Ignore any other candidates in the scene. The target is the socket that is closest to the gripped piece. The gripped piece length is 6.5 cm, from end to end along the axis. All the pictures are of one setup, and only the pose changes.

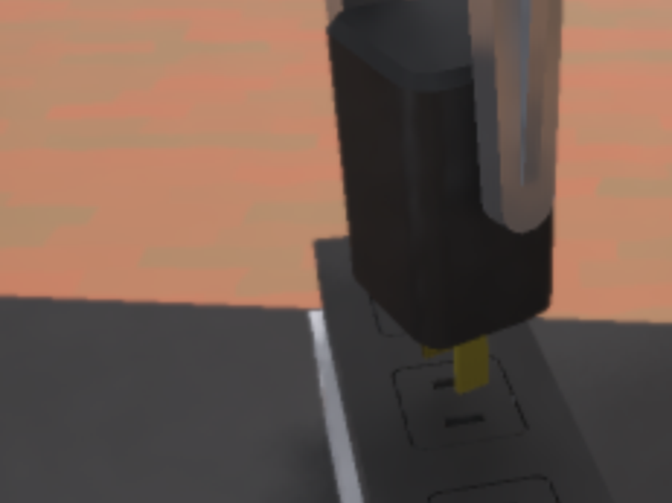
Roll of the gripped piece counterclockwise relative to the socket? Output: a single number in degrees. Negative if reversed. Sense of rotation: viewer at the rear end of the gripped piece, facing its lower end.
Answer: 19
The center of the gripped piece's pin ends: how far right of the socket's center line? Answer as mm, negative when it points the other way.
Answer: -0.3
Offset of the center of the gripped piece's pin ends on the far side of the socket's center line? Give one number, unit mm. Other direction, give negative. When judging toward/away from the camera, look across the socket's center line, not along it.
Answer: -0.1
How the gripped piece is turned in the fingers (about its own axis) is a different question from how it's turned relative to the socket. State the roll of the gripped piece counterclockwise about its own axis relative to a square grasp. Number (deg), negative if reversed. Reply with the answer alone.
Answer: -7
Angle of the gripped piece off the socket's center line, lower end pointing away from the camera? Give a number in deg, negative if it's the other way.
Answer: 3
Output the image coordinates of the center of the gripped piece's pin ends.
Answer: (454, 370)
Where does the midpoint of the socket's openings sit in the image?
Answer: (457, 400)
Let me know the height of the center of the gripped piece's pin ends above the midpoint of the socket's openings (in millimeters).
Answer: 7.0 mm

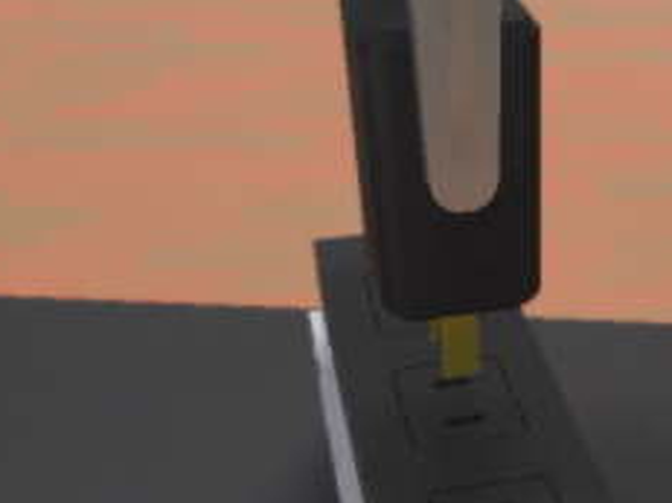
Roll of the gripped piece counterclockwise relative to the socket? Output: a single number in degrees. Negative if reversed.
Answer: 0
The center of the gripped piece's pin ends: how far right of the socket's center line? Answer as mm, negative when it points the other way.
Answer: 0.0
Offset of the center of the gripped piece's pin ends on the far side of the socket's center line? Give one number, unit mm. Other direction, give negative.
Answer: 0.0
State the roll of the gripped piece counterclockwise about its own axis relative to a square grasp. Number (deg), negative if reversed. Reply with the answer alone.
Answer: 0
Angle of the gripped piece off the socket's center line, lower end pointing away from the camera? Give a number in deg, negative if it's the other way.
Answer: 0
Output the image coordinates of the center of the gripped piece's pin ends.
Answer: (455, 355)
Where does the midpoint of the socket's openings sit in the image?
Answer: (457, 400)
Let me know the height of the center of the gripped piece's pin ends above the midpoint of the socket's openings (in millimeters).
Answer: 10.4 mm

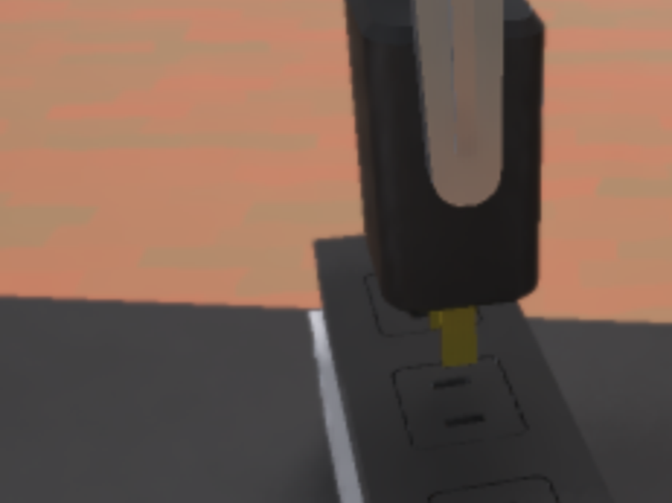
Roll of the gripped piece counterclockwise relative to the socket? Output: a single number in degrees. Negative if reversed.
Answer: 0
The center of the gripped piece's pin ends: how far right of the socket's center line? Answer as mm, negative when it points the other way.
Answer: -0.4
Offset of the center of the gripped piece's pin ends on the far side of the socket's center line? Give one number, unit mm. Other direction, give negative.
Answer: 2.7
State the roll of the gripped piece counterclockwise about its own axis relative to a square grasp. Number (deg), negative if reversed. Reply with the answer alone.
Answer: 0
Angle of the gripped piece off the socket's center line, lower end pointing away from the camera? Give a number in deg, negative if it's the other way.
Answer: 2
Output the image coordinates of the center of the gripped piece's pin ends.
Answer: (452, 345)
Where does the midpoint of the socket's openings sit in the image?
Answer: (457, 400)
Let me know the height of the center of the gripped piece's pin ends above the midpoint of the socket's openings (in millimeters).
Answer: 10.9 mm

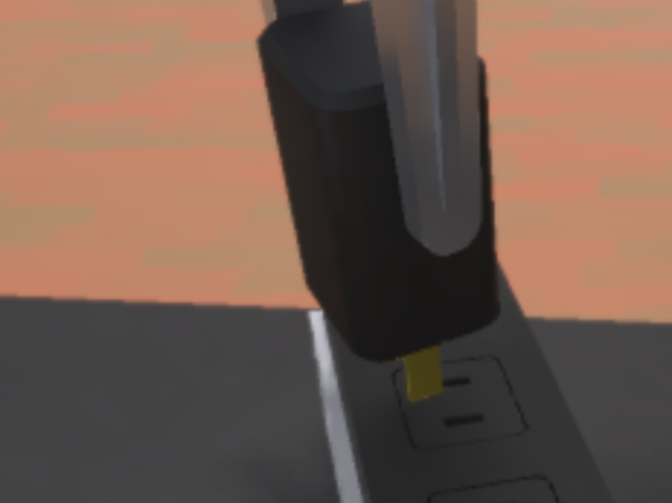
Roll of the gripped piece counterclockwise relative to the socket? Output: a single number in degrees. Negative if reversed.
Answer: 14
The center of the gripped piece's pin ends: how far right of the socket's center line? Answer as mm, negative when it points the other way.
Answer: -8.3
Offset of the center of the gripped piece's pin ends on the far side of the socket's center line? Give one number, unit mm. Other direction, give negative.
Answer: -1.2
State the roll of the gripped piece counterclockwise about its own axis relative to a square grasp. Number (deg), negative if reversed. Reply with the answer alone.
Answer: -7
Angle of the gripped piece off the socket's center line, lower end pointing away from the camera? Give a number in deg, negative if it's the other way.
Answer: 5
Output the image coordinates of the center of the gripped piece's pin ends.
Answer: (412, 377)
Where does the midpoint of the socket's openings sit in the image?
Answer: (457, 400)
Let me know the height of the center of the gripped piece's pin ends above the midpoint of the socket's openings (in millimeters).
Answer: 6.9 mm

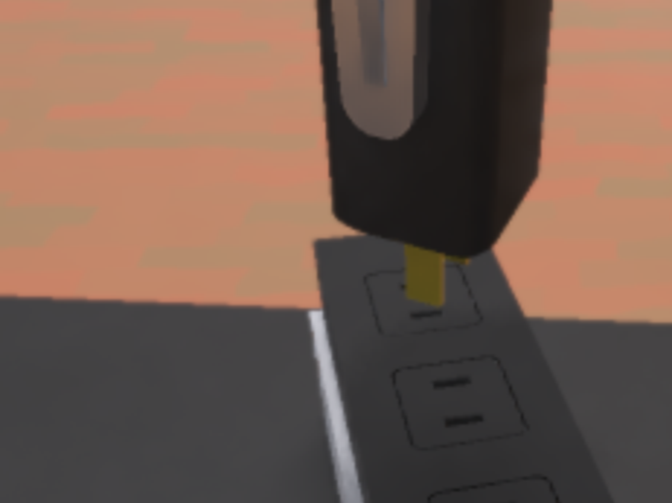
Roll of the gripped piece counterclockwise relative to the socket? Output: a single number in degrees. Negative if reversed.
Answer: -33
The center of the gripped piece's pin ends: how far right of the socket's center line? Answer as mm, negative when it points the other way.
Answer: -2.2
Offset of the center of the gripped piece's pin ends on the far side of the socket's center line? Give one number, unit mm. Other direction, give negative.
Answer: -2.4
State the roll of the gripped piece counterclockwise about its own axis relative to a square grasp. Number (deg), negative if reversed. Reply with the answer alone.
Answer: 0
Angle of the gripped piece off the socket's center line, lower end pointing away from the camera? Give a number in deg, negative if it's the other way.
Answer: 9
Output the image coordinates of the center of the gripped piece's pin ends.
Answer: (438, 280)
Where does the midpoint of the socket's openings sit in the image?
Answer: (457, 400)
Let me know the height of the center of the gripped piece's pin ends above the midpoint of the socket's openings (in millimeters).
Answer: 27.9 mm
